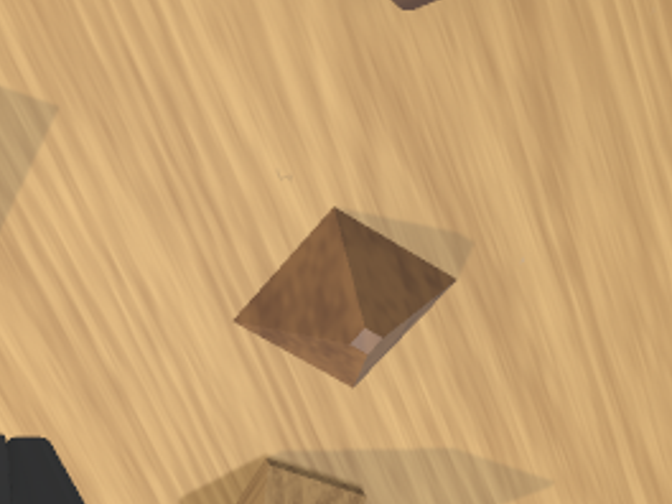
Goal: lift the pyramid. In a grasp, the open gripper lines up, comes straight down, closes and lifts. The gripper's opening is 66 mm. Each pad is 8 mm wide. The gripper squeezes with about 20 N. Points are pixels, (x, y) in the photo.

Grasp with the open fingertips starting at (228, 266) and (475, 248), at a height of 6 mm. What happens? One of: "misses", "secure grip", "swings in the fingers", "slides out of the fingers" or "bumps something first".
slides out of the fingers
